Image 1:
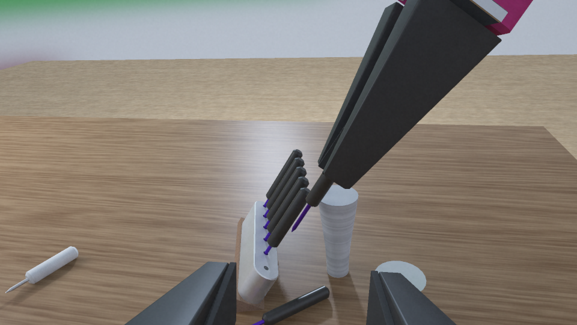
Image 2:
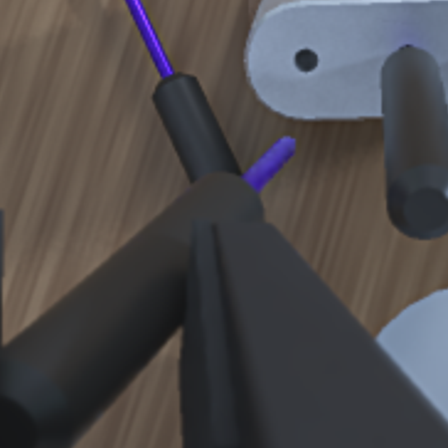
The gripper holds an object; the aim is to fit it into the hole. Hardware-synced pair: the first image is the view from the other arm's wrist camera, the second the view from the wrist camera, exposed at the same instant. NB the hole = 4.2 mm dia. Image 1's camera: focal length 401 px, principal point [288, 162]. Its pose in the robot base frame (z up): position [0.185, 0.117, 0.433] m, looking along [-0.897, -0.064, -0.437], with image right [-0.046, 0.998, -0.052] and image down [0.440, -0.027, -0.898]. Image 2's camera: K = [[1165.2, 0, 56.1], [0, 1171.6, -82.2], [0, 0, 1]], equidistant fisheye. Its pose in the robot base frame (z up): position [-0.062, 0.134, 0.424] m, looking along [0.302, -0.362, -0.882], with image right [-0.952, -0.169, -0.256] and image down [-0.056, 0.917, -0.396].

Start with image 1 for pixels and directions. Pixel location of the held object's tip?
[291, 231]
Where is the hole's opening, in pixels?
[266, 268]
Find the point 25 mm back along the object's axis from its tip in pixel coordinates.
[307, 208]
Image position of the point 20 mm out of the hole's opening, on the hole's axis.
[279, 248]
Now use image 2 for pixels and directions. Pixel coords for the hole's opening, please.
[306, 60]
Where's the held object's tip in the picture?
[293, 139]
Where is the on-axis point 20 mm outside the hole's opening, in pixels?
[300, 97]
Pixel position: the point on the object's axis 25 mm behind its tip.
[241, 194]
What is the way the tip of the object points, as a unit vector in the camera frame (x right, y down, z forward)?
[0.43, -0.09, 0.90]
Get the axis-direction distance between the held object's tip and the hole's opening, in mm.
37 mm
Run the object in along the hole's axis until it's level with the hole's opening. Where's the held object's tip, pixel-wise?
[305, 64]
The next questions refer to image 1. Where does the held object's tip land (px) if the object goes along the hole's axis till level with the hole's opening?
[267, 268]
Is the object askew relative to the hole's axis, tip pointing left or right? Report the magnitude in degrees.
right, 0.1 degrees
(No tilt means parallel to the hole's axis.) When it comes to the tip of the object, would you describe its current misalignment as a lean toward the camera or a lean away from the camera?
Away
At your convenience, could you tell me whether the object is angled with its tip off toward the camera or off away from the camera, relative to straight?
Away
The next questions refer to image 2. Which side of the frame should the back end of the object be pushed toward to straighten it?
Right
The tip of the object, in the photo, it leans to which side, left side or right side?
right
